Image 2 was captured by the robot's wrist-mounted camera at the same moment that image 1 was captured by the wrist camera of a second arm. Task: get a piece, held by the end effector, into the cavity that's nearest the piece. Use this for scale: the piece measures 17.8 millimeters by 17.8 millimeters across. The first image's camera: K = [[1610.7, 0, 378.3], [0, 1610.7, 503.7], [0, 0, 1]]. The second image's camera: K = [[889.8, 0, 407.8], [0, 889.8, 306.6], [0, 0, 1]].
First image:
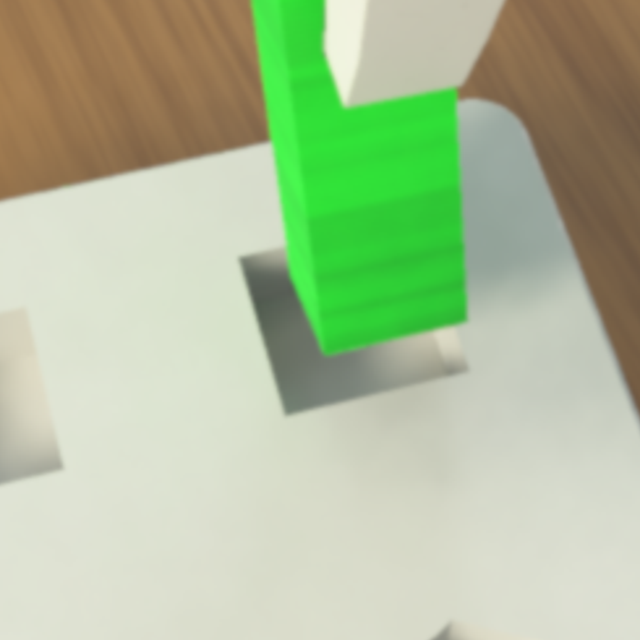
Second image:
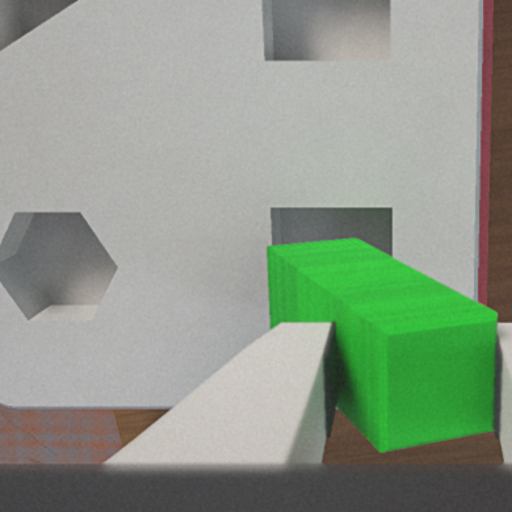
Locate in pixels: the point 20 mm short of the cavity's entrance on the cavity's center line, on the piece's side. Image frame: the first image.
(353, 224)
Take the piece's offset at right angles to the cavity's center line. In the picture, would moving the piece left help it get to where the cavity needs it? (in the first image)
Yes
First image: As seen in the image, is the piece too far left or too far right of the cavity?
Too far right
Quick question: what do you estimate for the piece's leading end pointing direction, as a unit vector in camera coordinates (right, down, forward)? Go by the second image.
[-0.41, -0.26, 0.88]
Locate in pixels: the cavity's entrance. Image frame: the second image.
(332, 266)
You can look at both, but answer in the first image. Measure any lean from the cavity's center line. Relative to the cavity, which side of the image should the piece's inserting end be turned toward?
Left
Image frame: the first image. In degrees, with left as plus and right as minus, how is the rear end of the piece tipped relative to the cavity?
+6°
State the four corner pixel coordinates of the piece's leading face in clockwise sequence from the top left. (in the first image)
(298, 281), (421, 254), (460, 324), (329, 354)
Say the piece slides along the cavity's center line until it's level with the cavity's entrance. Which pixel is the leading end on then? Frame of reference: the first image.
(376, 331)
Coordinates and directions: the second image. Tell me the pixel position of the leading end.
(312, 286)
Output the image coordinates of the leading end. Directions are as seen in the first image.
(377, 302)
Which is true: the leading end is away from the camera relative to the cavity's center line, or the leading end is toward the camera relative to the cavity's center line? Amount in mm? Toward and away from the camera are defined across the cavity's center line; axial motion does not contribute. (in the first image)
toward, 2.6 mm
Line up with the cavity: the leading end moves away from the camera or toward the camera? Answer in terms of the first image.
away
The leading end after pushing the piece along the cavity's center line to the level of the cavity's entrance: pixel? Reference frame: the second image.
(316, 277)
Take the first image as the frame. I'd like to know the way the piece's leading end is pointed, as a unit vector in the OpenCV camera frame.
[0.08, 0.74, 0.67]
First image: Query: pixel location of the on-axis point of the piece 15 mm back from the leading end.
(367, 197)
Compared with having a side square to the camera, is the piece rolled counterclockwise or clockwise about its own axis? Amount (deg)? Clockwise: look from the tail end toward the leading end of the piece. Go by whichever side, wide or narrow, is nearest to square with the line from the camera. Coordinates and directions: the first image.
counterclockwise, 12 deg
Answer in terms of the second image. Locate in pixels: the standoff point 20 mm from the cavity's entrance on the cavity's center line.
(323, 292)
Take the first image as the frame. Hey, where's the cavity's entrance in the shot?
(352, 313)
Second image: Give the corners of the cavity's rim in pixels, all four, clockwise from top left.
(270, 207), (392, 207), (393, 324), (275, 324)
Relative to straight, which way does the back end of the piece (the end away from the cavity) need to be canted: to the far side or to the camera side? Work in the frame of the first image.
Camera side
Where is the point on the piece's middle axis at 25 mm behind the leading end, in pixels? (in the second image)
(358, 321)
